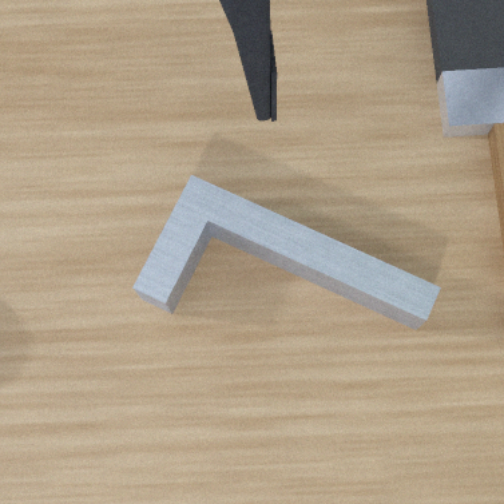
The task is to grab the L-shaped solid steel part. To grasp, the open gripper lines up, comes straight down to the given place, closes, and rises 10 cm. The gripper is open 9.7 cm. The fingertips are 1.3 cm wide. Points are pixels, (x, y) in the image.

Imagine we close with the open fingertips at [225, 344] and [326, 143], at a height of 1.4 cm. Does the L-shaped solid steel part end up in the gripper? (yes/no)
yes
